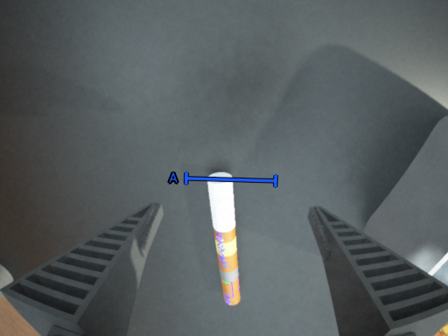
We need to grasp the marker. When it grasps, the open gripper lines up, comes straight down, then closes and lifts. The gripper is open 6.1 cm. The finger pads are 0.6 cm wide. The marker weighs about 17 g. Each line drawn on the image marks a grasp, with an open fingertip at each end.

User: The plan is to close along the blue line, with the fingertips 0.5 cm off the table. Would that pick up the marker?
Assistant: Yes.
